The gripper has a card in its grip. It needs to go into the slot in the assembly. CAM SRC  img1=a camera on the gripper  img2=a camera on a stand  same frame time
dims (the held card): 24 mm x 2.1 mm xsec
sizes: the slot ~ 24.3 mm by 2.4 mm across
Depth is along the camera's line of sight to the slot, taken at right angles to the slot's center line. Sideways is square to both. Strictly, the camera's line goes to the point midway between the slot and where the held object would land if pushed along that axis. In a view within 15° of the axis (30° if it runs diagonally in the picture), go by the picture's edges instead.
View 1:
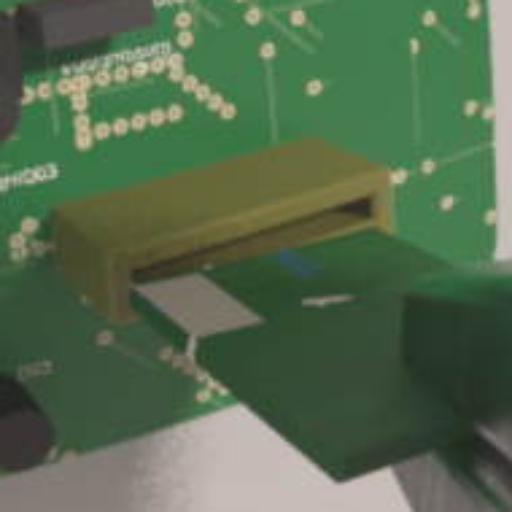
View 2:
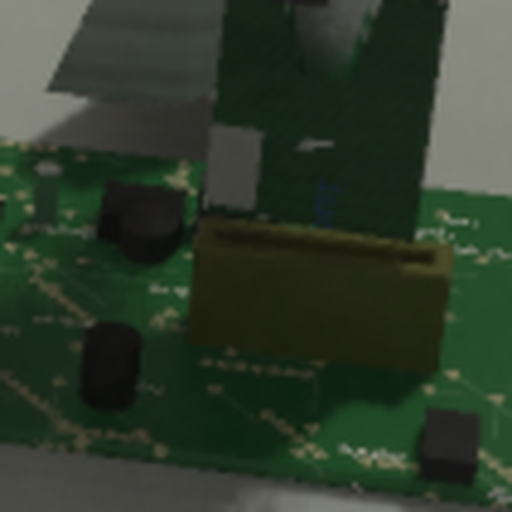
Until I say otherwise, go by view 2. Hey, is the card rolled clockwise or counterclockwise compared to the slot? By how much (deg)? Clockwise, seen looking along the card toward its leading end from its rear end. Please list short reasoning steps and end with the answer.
Across its leading end, its midline runs from (204, 205) to (414, 239)
Matched to the slot, that would run from (202, 210) to (415, 234)
So it's rolled about 5° clockwise
=> Clockwise, 5°
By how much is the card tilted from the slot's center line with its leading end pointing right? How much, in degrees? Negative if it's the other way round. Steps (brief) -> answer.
Leading end at (308, 222)
10 mm back along its center line: (317, 150)
If it were straight, that would be at (317, 150)
The difference has a component of 0.1 px right
At about 9.02 px/mm, that's 0.1 / 9.02 = 0.0 mm
Its rear end leans asin(0.0 / 10) = 0° that way
=> 0
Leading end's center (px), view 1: (257, 265)
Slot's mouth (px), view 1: (260, 246)
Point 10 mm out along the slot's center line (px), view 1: (321, 283)
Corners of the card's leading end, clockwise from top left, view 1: (128, 282), (373, 225), (372, 247), (128, 305)
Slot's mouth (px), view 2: (324, 244)
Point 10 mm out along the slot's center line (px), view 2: (333, 172)
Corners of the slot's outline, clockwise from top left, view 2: (218, 226), (433, 251), (432, 263), (216, 238)
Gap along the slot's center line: 2.9 mm
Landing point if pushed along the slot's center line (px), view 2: (306, 243)
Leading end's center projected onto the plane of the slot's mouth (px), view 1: (240, 254)
